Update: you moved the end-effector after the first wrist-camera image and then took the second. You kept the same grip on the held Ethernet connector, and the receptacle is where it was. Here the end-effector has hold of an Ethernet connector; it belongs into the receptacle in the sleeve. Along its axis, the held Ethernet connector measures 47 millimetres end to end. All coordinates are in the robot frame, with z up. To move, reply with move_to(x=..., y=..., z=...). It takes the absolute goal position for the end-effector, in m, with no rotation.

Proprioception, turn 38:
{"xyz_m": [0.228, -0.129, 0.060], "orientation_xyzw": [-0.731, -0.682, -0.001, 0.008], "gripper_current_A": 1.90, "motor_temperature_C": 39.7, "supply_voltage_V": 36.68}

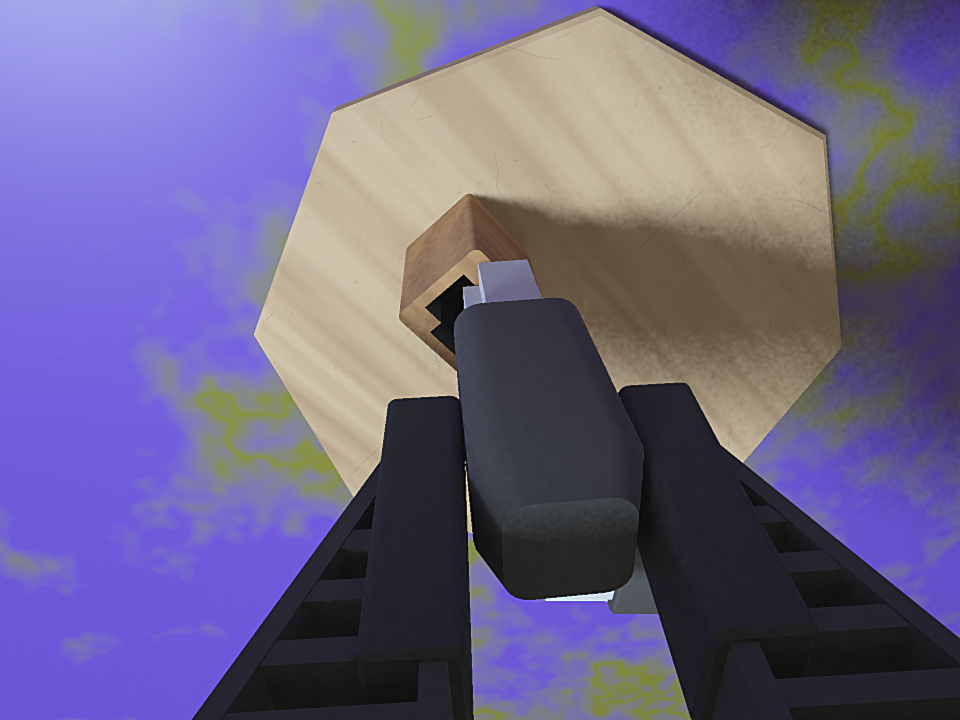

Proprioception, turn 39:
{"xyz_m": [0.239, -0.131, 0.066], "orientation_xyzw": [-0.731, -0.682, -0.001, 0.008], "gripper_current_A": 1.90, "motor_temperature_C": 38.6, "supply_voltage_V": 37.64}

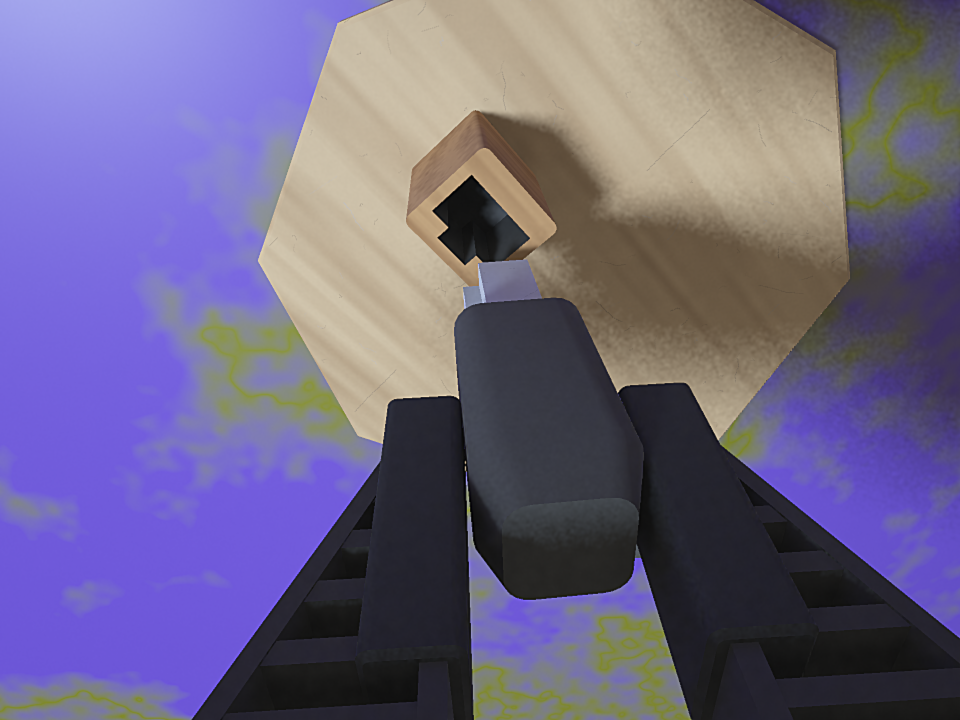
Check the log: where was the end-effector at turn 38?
[0.228, -0.129, 0.060]
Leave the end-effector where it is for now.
move_to(x=0.239, y=-0.131, z=0.066)
